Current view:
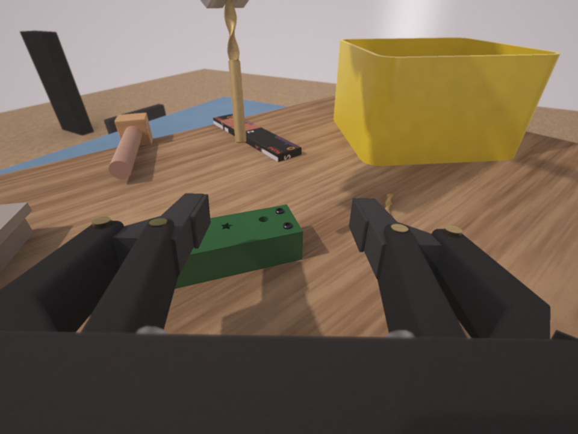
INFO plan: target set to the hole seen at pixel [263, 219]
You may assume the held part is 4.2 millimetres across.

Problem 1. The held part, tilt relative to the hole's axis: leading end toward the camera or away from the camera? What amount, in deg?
13.9° toward
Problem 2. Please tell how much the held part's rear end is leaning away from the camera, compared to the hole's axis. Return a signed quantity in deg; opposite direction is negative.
13.9
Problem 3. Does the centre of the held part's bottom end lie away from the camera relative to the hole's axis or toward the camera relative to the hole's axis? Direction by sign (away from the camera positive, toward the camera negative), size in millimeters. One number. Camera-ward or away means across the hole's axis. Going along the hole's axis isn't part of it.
-3.6
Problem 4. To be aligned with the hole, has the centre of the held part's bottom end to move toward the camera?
no
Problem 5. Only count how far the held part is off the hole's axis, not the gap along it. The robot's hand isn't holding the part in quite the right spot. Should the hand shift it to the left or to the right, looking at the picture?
It should shift it to the right.
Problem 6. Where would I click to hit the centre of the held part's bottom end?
x=241, y=142
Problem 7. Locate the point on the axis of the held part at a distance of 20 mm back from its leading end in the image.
x=236, y=86
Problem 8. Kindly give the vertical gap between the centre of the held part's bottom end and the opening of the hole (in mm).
39.6
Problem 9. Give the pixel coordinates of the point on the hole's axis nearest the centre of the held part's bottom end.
x=258, y=138
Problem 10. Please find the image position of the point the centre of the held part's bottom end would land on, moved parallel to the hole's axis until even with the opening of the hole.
x=249, y=224
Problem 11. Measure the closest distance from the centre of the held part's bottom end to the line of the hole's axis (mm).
7.8
